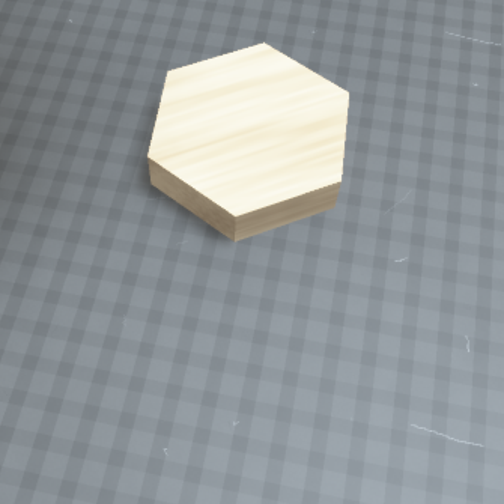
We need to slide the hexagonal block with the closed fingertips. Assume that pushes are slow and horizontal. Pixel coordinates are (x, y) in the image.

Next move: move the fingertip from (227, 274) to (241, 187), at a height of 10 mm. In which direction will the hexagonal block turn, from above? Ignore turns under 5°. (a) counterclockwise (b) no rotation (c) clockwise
b
